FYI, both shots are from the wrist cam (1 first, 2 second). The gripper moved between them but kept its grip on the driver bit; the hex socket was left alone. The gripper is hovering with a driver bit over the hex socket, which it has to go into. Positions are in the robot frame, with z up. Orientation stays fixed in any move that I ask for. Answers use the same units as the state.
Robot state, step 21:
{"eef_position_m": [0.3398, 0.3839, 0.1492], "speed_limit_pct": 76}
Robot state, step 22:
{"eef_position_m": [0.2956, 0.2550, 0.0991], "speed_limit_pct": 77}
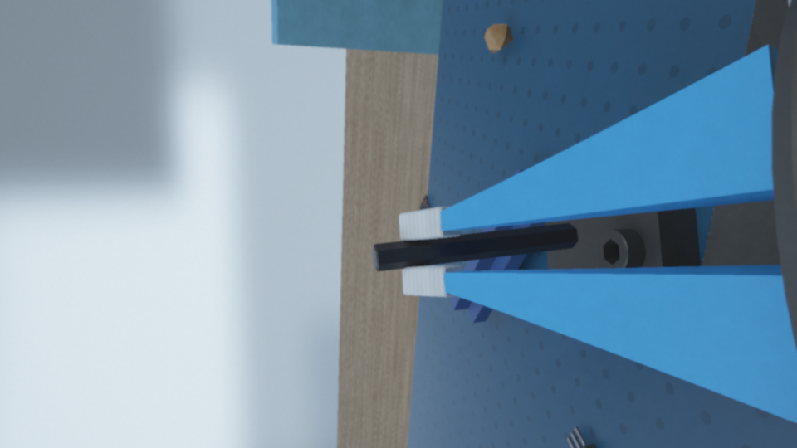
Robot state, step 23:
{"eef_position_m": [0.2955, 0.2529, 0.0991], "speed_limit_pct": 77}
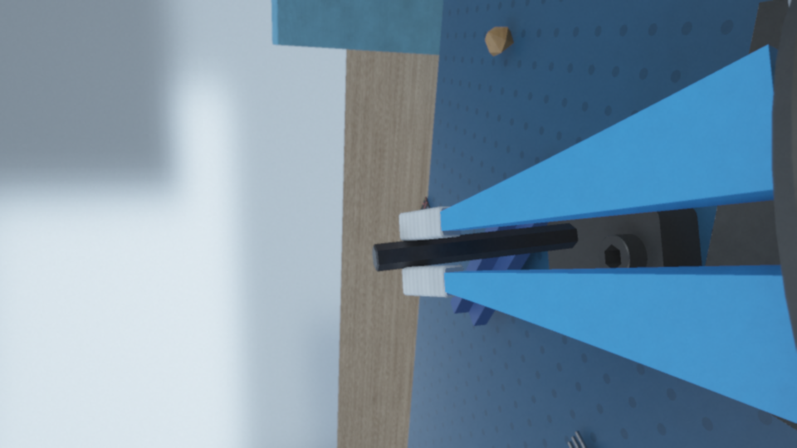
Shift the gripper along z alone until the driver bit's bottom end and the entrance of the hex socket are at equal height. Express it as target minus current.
[0.0000, 0.0000, -0.0170]

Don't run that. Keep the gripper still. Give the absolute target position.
[0.2955, 0.2529, 0.0991]

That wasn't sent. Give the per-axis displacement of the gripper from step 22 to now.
[-0.0001, -0.0021, 0.0000]

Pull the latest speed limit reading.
77%
